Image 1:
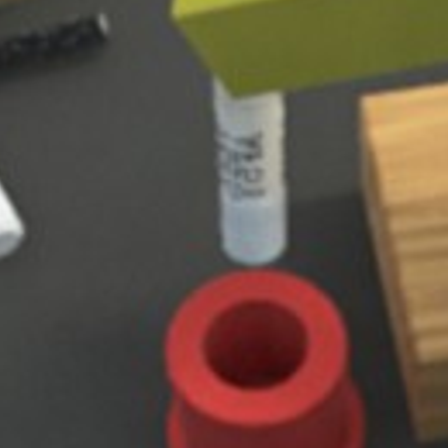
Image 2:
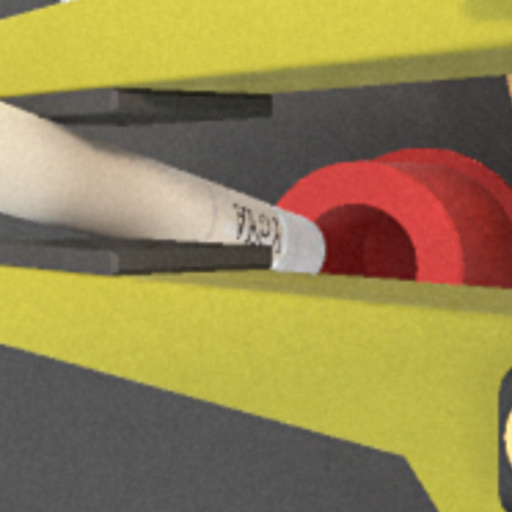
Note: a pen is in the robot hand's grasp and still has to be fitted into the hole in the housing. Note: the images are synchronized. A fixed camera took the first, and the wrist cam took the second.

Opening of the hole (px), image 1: (255, 344)
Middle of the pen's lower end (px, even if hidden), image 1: (254, 246)
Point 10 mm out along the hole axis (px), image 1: (250, 304)
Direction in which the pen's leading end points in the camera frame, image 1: [0.03, 0.68, 0.73]
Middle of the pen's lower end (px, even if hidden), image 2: (292, 252)
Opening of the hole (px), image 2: (355, 264)
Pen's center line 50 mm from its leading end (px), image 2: (37, 170)
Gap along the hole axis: 20.0 mm
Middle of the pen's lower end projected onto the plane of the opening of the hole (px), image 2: (364, 245)
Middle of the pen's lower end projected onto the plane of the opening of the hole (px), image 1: (264, 330)

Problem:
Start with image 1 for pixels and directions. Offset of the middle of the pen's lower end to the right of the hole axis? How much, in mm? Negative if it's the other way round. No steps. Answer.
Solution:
1.4

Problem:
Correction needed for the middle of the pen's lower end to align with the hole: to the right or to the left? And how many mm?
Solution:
Left, 1.4 mm

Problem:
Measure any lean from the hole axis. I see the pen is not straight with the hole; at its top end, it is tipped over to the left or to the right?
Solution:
It is tipped to the right.

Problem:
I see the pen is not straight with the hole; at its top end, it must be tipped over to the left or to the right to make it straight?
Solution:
It must be tipped to the left.

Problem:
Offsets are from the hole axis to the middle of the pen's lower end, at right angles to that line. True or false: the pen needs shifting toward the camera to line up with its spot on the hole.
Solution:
True

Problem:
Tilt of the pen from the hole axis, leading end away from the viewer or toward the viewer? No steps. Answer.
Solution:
Toward
